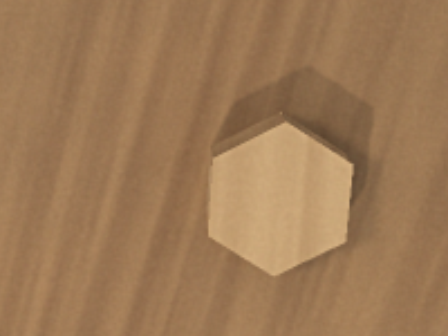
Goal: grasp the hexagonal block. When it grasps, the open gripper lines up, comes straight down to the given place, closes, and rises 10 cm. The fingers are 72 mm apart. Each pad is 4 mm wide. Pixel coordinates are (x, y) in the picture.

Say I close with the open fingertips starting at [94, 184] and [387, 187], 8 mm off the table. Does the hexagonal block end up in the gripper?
Yes.
